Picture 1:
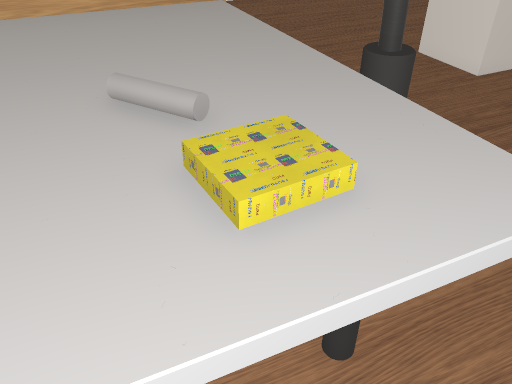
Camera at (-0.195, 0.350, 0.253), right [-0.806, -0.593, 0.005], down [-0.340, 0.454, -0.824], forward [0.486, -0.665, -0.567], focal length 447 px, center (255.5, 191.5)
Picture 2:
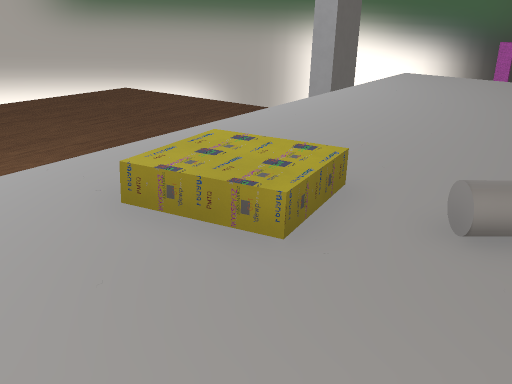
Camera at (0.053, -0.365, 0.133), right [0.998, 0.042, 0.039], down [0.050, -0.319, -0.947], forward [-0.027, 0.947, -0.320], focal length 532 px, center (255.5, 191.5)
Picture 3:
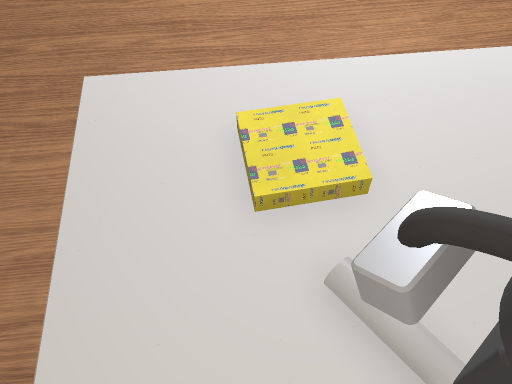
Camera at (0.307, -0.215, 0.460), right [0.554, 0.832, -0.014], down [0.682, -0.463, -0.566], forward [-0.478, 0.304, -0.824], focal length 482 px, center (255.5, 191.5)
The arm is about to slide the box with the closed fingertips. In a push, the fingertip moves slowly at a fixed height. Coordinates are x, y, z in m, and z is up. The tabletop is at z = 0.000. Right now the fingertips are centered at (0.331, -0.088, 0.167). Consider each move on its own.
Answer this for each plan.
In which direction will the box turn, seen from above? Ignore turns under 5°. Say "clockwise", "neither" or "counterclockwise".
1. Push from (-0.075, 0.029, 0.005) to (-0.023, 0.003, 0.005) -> counterclockwise
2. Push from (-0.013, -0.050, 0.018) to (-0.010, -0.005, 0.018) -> clockwise
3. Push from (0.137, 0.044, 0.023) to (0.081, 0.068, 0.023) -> counterclockwise
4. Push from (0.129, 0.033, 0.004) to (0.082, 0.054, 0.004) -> counterclockwise
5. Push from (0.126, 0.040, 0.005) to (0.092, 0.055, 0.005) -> counterclockwise
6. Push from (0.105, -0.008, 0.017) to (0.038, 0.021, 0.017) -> neither
